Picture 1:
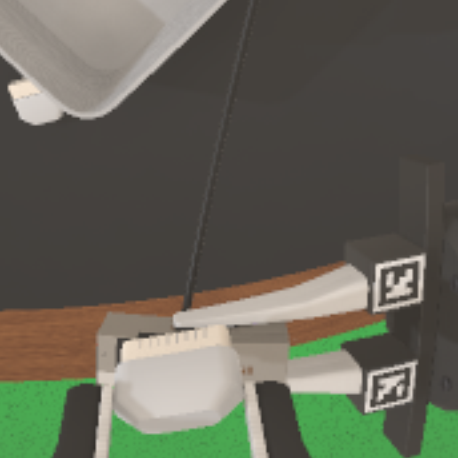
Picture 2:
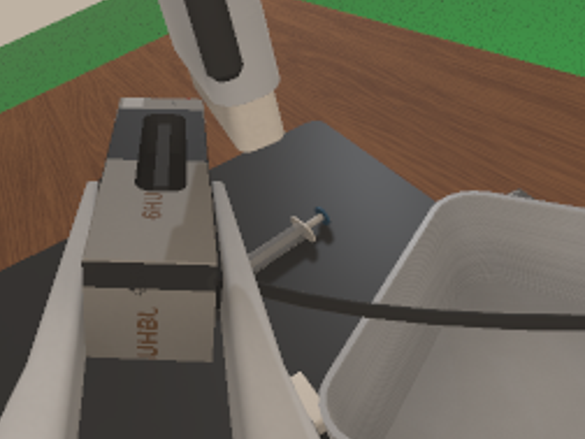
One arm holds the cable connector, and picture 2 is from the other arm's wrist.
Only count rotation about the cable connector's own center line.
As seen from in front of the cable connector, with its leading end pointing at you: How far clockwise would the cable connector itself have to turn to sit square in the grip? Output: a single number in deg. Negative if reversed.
-14.4
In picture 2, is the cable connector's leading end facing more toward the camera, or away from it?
away
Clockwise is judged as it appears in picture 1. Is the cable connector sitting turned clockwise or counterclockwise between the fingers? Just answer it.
counterclockwise
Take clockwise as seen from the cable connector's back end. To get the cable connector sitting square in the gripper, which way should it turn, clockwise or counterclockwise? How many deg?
14.4° clockwise
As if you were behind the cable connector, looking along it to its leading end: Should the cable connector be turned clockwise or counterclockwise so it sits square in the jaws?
clockwise
